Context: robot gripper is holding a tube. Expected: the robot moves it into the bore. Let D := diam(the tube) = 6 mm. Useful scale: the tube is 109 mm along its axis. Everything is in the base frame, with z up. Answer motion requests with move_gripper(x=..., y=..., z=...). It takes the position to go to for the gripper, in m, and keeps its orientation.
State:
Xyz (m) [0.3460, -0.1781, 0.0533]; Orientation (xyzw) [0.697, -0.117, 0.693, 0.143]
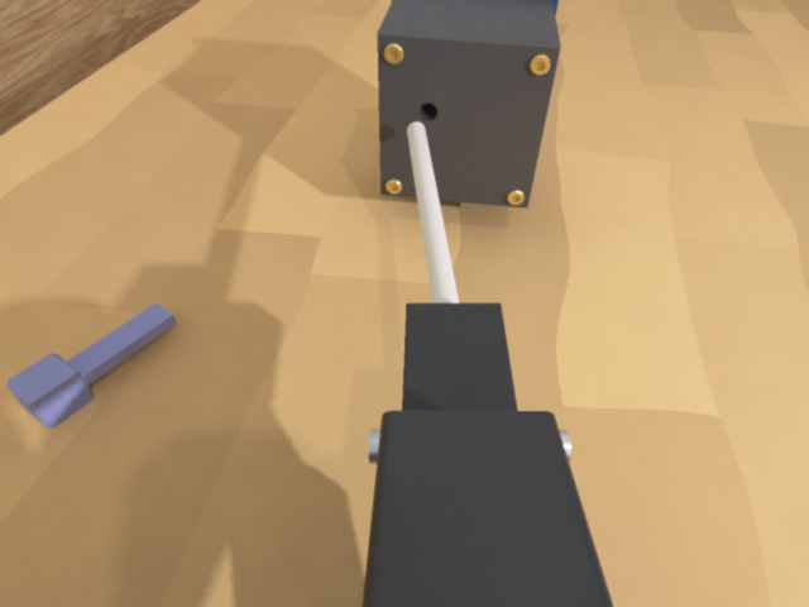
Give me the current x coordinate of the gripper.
0.3460 m
